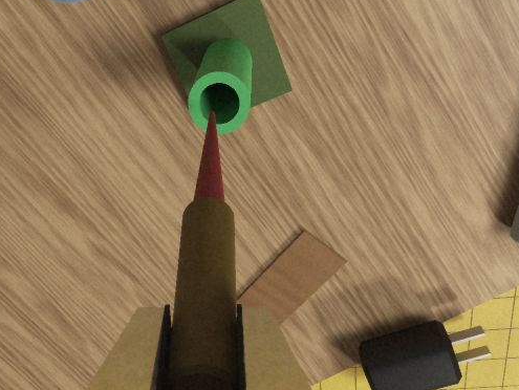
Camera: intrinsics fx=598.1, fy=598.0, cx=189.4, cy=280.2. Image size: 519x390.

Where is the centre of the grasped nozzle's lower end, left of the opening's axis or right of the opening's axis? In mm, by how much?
1.4 mm left
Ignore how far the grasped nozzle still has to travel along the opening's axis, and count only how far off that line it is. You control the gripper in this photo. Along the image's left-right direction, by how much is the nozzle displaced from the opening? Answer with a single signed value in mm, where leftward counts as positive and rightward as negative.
+1.4 mm
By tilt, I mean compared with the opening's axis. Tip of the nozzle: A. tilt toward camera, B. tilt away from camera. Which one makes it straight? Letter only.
B
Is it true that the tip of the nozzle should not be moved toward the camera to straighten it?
Yes
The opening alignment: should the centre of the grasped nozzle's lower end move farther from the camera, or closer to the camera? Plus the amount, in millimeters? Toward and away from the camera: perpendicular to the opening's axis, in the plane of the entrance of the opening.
0.9 mm closer
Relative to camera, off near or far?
Far
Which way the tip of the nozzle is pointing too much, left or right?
It points too much to the left.
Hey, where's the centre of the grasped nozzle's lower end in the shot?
(212, 113)
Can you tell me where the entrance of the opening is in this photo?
(219, 103)
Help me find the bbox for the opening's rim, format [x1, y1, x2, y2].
[198, 82, 239, 124]
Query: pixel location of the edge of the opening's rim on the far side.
(214, 123)
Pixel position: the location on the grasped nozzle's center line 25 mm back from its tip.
(210, 154)
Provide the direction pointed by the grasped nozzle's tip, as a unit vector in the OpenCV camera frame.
[0.04, -0.64, 0.76]
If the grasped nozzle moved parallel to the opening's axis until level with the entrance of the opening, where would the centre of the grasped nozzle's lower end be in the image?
(214, 105)
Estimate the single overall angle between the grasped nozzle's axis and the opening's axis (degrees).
9
